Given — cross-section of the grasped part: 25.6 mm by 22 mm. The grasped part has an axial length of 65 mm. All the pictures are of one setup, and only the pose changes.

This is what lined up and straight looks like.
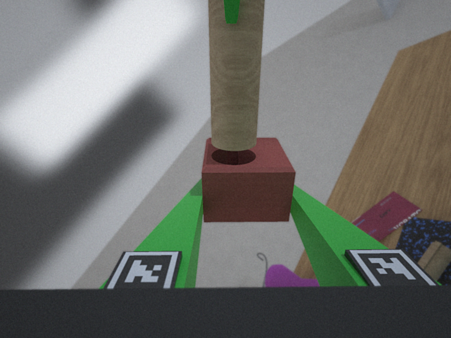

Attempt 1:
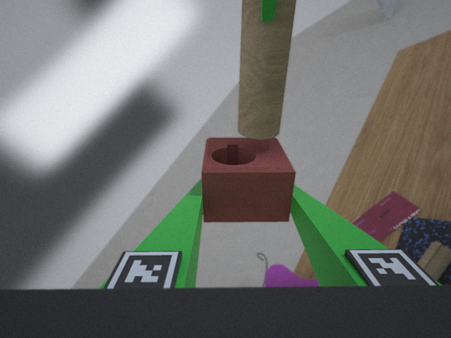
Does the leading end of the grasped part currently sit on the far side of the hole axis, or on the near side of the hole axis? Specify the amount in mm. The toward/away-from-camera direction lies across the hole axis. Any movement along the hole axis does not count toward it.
13 mm to the far side

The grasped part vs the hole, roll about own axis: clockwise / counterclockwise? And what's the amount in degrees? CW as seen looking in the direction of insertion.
22° counterclockwise

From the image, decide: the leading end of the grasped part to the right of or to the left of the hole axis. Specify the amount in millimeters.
12 mm right
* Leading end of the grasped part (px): [258, 130]
